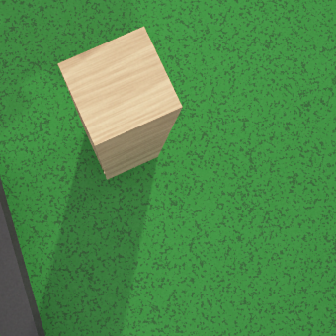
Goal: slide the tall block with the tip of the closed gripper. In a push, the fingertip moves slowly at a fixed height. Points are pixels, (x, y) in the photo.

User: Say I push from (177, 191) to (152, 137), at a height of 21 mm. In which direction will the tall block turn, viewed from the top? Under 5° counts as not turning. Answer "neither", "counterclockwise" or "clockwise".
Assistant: counterclockwise
